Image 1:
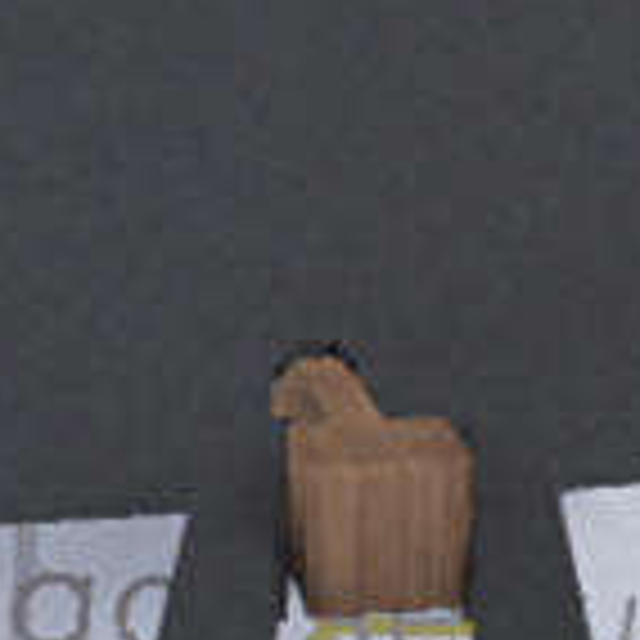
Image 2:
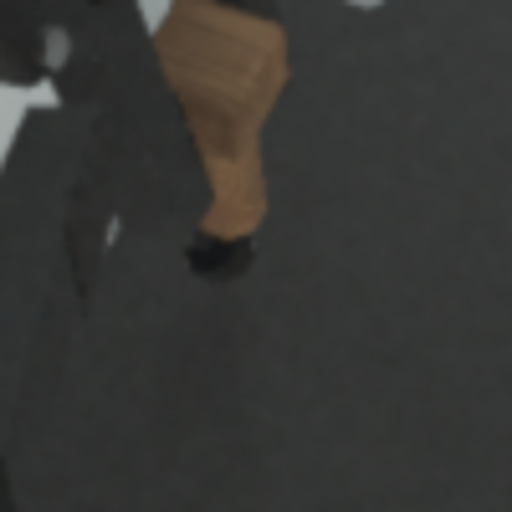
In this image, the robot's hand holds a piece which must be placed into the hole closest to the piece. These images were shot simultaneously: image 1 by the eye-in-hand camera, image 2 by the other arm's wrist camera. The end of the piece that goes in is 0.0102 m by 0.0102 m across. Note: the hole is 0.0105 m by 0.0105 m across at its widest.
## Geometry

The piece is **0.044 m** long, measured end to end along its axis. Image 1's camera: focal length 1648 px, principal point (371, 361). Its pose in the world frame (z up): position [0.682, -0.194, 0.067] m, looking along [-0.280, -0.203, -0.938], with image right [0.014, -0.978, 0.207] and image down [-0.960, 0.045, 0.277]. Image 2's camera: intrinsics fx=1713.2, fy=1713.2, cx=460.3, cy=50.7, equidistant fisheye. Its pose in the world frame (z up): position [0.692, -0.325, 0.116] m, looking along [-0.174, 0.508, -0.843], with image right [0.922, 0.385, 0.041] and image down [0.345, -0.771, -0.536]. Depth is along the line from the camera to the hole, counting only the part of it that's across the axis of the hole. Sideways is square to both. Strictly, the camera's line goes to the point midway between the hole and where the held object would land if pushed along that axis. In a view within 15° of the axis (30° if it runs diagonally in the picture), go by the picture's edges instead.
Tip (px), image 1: (315, 400)
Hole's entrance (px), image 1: (320, 383)
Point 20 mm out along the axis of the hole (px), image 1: (351, 434)
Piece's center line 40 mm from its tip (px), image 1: (382, 527)
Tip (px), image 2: (229, 207)
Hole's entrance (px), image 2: (219, 250)
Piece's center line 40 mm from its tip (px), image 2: (207, 64)
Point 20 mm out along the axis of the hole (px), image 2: (208, 191)
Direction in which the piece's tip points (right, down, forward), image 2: [-0.04, 0.55, 0.83]
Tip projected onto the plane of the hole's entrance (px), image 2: (235, 240)
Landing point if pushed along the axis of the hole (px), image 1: (299, 373)
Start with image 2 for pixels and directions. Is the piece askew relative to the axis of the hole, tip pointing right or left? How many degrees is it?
Left, 0.2°
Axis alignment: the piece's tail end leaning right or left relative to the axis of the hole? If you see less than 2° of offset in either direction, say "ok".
ok
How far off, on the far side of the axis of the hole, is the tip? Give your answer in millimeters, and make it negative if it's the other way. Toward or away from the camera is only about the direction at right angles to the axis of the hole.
1.2
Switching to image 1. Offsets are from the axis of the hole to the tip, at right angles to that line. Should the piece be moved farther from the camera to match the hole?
Yes
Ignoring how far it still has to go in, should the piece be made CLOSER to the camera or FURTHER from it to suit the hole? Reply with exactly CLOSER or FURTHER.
FURTHER
